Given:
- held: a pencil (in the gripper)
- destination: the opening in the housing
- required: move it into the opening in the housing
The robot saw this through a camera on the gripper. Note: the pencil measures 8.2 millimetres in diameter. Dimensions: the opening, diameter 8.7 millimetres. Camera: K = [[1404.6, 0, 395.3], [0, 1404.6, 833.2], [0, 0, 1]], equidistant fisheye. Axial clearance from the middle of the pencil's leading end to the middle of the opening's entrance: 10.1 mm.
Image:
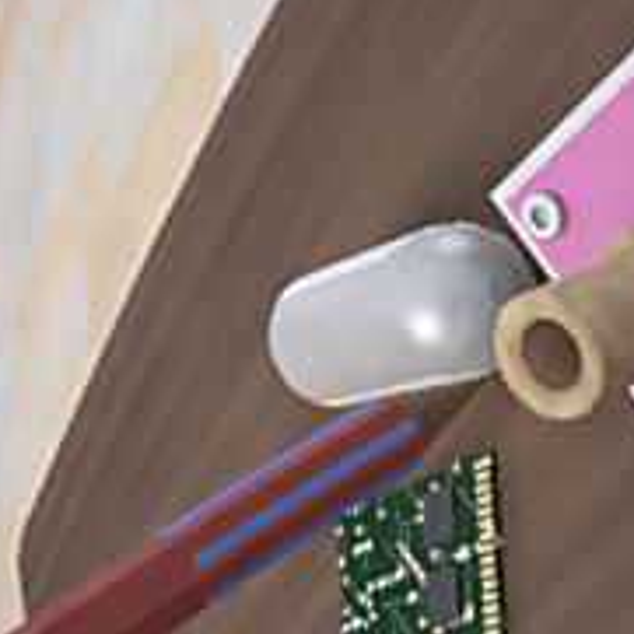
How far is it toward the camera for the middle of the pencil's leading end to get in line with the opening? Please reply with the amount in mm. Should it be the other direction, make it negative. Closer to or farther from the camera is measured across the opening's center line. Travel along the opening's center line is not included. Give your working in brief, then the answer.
Leading end at (483, 378), opening at (545, 357)
Gap along the axis ≈ 10.1 mm
Pushed straight in, it lands at (541, 349)
Its miss has a component of 0.4 px away from the camera
Scale that way ≈ 6.61 px/mm
Offset = 0.4 / 6.61 = 0.1 mm
So: 0.1
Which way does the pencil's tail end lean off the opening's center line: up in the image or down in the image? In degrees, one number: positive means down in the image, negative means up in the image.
4
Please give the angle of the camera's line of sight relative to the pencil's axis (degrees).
51 degrees
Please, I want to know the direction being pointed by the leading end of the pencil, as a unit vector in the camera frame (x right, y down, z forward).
[0.70, -0.58, 0.42]
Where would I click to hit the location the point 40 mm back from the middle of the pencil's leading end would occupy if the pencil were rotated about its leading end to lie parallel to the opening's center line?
(197, 530)
